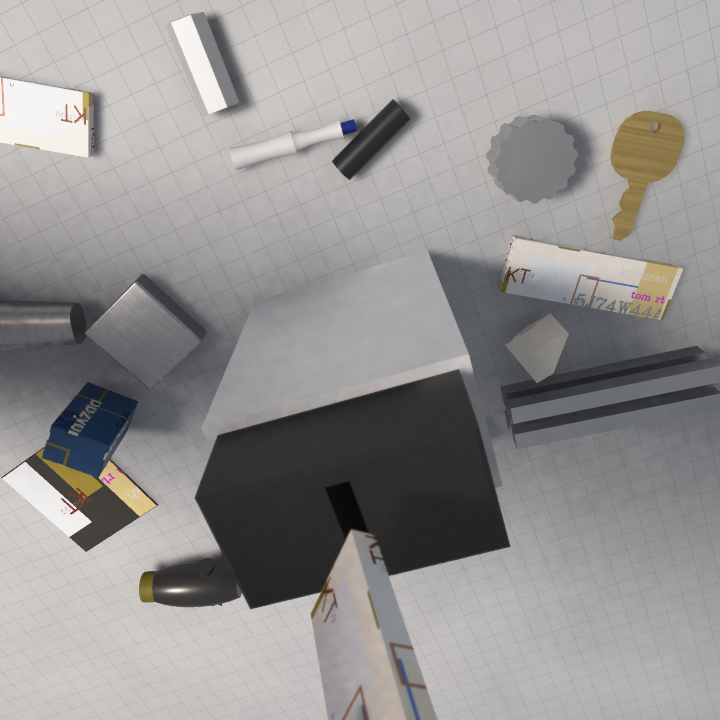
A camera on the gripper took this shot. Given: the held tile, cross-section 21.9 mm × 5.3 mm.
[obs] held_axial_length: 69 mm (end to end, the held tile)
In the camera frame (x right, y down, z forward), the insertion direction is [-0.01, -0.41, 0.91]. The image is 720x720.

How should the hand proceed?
Swing the held tile's rear end 10° to the left and 2° further from the camera, pivoting on its tip. Twist it 41° anticlockwise, as seen from its rear end. Move the held tile 2.0 mm to the right and 1.2 mm further from the camera. Then push it straight in.
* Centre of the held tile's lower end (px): (342, 574)
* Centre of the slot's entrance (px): (351, 522)
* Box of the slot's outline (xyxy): [324, 480, 377, 562]
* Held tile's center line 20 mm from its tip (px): (360, 650)
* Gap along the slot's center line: 18.0 mm
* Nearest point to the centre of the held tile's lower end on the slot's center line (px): (351, 579)
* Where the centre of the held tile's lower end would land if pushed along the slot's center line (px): (343, 518)
